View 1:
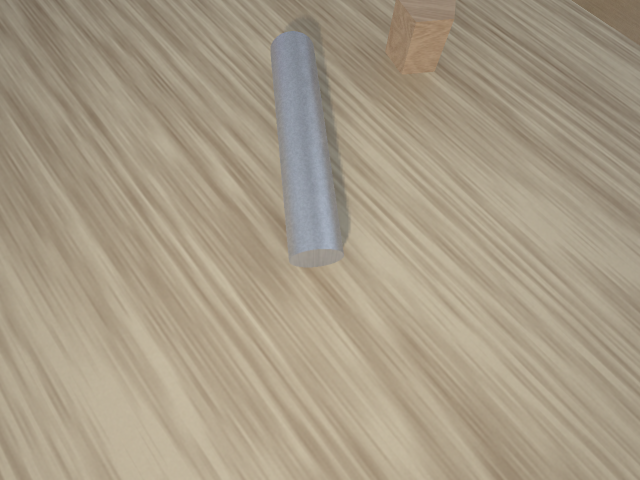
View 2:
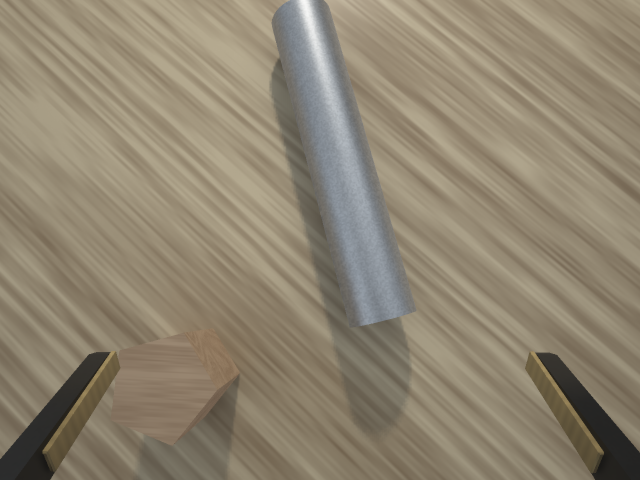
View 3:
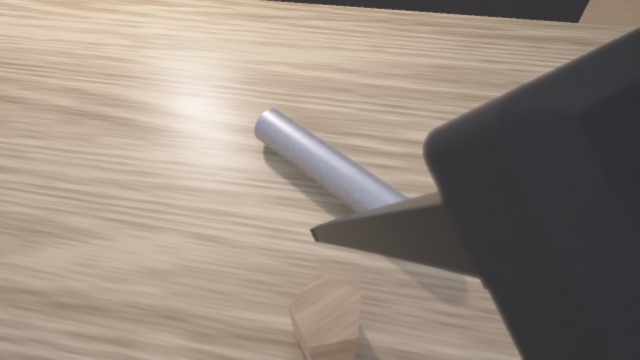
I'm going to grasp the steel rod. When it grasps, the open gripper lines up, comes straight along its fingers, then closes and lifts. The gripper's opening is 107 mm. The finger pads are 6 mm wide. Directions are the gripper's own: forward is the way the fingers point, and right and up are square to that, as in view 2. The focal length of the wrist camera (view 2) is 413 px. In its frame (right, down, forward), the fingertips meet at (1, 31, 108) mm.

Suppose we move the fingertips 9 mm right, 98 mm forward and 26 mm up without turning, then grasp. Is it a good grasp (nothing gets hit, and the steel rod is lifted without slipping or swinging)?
No

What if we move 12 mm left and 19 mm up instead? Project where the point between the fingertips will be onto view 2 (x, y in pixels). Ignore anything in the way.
(274, 298)

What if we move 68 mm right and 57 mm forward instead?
(499, 258)

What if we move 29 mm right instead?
(433, 359)

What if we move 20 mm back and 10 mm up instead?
(322, 387)

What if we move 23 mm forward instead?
(322, 309)

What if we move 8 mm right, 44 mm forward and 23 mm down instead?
(342, 327)
